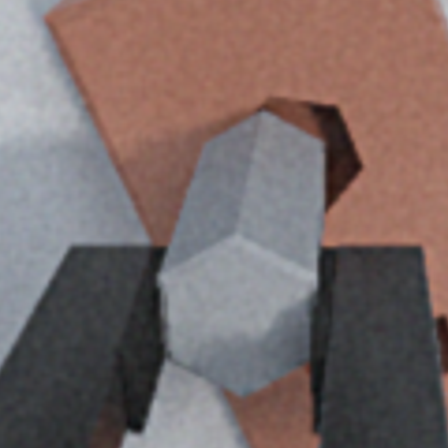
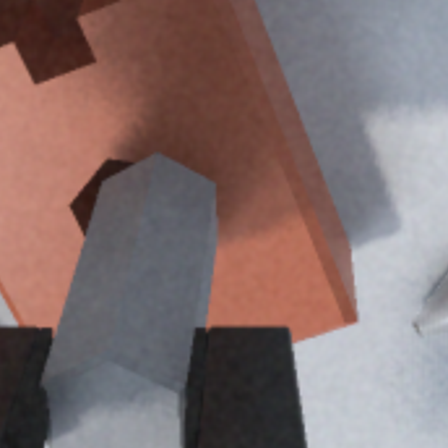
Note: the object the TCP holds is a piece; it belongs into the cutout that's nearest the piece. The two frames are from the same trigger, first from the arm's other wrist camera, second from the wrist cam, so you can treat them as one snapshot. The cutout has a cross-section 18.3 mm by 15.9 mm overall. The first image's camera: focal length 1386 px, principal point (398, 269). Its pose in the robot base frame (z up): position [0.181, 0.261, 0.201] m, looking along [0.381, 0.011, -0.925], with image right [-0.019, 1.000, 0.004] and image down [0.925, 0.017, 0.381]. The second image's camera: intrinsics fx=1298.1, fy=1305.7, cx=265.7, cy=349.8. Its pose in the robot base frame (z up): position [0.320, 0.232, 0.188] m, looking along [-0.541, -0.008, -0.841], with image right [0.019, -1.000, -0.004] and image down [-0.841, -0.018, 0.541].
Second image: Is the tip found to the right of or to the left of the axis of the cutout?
right

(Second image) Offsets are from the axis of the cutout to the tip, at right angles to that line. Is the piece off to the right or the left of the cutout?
It's off to the right.

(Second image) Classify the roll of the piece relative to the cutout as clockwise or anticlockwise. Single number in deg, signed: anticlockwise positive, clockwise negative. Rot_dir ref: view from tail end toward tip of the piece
-21

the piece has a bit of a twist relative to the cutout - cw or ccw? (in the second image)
cw

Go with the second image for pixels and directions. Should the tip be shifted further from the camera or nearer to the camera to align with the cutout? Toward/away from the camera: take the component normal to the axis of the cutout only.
further

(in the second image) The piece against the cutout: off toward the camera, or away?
toward the camera

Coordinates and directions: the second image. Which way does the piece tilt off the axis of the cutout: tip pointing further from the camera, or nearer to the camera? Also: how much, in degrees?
1° nearer
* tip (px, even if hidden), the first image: (265, 174)
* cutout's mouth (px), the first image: (296, 158)
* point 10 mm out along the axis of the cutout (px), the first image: (291, 182)
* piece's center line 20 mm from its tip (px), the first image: (256, 224)
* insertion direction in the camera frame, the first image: [0.00, -0.38, 0.92]
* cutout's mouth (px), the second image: (134, 215)
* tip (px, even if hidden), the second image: (161, 209)
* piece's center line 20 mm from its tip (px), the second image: (144, 284)
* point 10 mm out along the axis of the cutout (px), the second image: (127, 249)
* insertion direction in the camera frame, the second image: [0.00, -0.54, 0.84]
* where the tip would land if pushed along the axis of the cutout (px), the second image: (162, 204)
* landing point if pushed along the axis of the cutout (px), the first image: (266, 170)

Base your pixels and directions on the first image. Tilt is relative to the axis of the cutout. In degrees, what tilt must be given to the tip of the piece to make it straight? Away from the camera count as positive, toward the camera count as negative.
-2°

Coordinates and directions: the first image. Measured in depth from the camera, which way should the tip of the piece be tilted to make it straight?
Toward the camera
